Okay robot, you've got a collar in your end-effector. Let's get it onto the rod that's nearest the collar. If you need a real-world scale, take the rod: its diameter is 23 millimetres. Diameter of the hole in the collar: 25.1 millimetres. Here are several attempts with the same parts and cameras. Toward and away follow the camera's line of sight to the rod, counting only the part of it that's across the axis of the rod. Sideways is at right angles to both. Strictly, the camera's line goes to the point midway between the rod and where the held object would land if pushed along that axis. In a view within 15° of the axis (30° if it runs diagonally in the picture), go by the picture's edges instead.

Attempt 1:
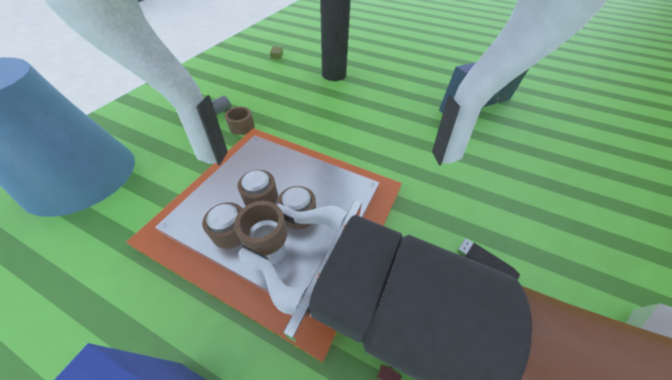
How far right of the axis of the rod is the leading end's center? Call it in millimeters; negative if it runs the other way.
0.0
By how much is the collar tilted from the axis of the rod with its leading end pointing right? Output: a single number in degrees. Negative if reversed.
0.0
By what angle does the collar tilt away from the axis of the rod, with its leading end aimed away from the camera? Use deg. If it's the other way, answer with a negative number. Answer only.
0.0
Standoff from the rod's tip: 2.1 mm

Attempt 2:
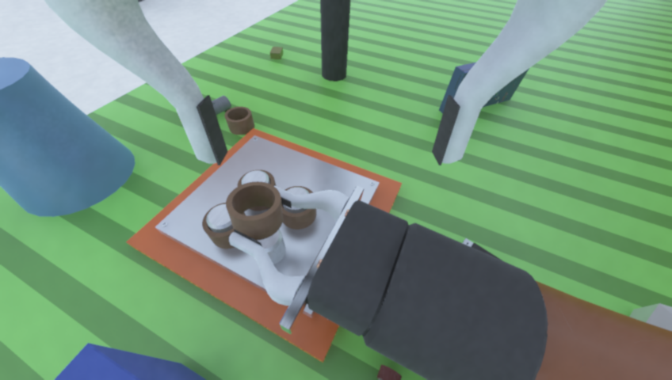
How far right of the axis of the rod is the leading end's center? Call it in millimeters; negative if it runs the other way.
-0.5
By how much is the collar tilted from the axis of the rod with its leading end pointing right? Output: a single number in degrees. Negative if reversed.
-5.7
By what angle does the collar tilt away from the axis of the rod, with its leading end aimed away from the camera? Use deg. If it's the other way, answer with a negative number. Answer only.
-4.3
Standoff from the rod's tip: 21.8 mm

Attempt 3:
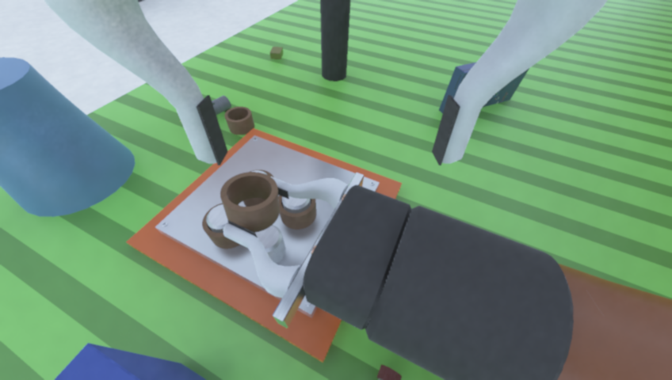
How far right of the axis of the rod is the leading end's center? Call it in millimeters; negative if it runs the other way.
-1.2
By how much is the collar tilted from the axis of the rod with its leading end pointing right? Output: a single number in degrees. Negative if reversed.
-6.8
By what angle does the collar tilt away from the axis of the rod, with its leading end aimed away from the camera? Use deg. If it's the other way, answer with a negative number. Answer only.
-3.2
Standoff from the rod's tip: 30.1 mm
